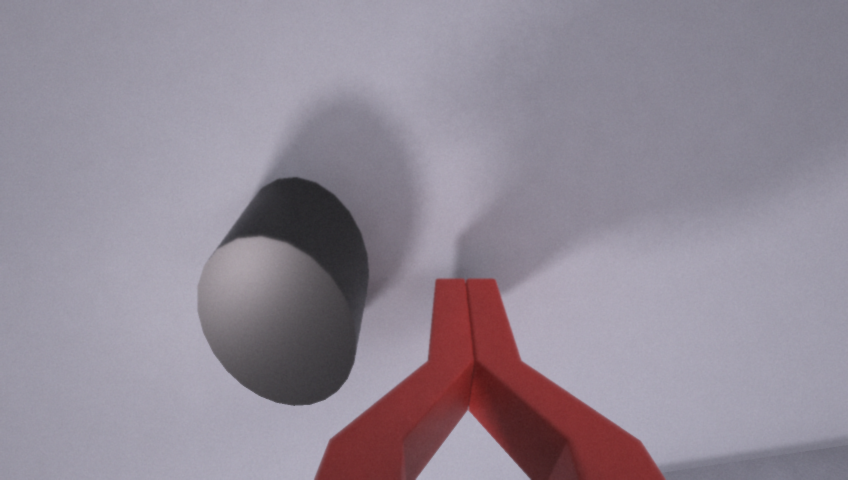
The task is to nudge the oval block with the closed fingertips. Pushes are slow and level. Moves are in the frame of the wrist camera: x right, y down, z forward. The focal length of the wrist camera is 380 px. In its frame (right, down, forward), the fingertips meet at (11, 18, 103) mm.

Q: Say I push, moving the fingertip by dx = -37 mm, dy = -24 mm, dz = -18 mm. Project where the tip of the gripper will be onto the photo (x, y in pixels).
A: (309, 213)

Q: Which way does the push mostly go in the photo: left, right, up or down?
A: left

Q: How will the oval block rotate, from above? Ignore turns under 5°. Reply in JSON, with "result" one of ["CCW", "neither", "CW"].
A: {"result": "CCW"}

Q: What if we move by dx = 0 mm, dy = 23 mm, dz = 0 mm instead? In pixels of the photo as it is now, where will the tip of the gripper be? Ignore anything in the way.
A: (463, 393)

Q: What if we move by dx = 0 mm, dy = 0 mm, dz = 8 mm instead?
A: (460, 302)
